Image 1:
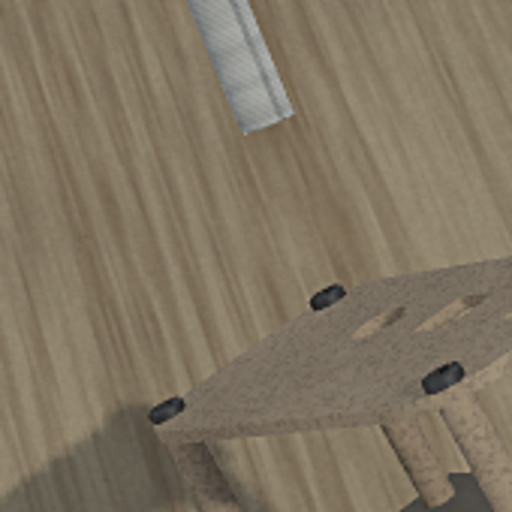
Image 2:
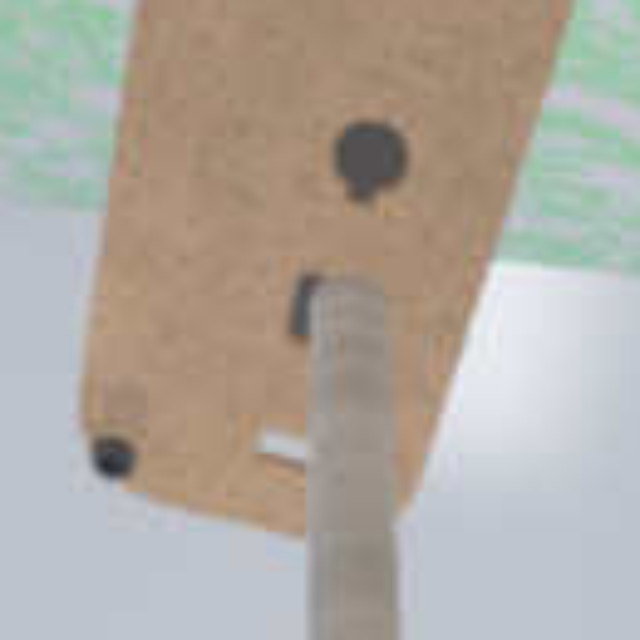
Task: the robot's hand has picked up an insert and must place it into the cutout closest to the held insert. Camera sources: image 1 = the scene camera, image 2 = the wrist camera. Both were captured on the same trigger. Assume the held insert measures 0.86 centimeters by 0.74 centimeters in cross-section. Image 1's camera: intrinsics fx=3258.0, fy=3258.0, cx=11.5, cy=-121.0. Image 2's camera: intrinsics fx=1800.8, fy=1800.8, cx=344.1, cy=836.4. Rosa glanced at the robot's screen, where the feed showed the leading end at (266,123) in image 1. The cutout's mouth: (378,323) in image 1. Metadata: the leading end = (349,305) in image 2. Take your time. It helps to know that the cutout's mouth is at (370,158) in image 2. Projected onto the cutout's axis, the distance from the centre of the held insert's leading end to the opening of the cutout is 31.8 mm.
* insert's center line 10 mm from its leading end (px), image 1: (238,57)
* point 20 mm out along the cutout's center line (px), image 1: (308,198)
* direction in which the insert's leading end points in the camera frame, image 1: [0.39, 0.92, 0.03]
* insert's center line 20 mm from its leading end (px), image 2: (351,435)
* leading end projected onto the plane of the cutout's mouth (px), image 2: (374,153)
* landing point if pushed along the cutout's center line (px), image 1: (377,322)
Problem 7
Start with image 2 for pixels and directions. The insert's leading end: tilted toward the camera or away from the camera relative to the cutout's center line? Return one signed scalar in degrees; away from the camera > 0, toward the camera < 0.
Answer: -3.0
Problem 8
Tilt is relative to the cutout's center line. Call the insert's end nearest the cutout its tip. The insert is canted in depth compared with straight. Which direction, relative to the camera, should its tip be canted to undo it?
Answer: Away from the camera
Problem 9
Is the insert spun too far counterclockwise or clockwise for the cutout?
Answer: Counterclockwise
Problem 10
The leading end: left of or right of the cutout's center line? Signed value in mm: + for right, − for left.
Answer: 0.4
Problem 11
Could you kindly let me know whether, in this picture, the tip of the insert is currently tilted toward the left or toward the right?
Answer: The tip is tilted toward the left.
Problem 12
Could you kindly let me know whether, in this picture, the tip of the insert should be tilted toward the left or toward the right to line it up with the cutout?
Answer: The tip should be tilted toward the right.
